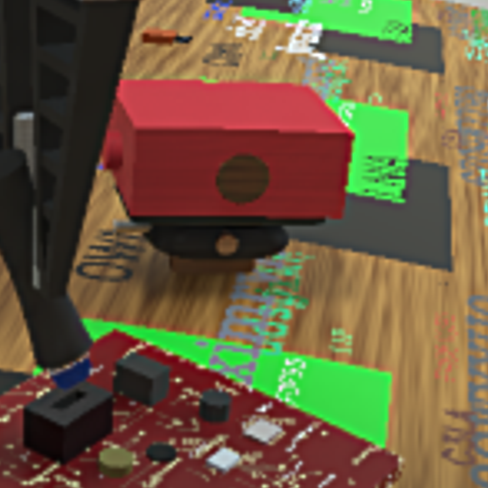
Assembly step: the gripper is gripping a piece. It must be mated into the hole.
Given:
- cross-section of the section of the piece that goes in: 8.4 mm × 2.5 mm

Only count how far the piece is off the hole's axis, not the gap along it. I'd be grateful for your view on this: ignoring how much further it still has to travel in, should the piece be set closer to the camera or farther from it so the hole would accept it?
farther
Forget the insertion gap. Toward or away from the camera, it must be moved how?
Away from the camera
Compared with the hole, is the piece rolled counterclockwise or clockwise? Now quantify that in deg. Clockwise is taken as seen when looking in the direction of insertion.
Hard to tell from this view: probably between 52 degrees clockwise and 14 degrees clockwise. A closer look or another angle would help.
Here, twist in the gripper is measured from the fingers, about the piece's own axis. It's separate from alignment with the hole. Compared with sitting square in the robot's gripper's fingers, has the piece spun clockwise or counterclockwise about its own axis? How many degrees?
Can't tell exactly from this view: probably between 22 degrees clockwise and 16 degrees counterclockwise. A closer look or another angle would help.
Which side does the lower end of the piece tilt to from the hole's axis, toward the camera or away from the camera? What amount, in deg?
16 degrees away
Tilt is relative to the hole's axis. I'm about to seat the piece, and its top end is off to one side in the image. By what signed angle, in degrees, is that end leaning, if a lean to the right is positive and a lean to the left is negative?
-15°
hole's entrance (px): (69,399)
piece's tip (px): (75,381)
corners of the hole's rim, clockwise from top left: (50,405), (76,389), (88,394), (61,411)
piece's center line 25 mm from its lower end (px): (43,298)
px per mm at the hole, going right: 4.7
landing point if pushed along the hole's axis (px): (74,409)
